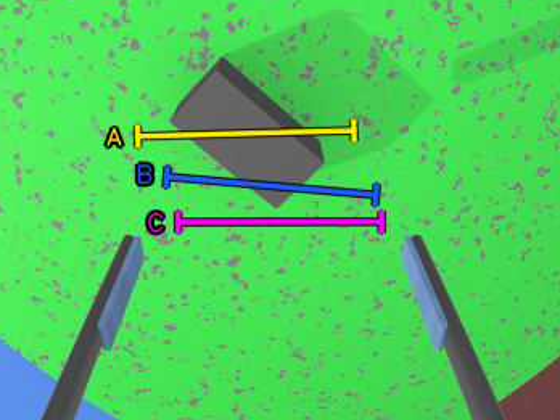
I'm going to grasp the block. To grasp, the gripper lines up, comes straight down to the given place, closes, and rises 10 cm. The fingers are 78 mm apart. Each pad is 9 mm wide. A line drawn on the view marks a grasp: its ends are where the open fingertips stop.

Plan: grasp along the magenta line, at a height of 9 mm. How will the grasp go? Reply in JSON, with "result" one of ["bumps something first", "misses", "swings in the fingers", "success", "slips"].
{"result": "misses"}
